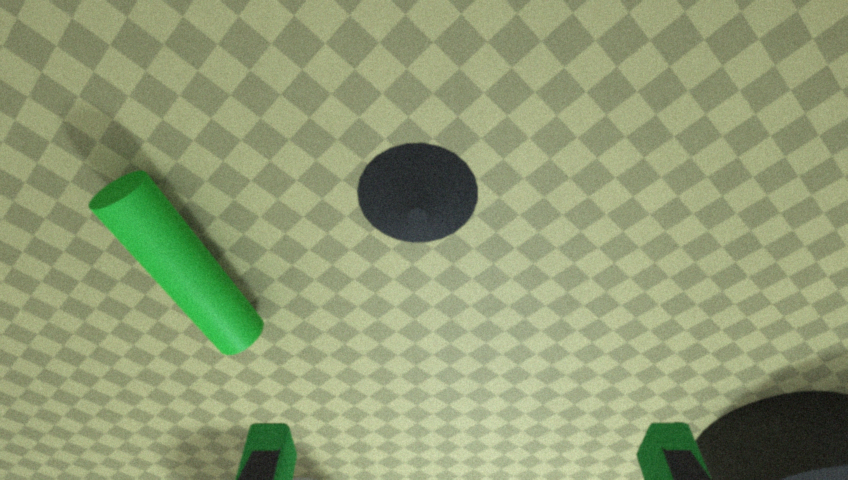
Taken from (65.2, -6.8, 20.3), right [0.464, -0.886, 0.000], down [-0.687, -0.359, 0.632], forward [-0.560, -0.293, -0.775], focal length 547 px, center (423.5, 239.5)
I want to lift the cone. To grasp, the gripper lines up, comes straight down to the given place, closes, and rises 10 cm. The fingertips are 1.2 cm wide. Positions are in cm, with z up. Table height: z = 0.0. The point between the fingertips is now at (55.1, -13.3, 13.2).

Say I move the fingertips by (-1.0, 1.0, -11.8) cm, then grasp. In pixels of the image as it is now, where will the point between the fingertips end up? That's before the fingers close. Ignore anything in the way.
(417, 182)

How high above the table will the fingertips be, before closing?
1.4 cm

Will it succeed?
No
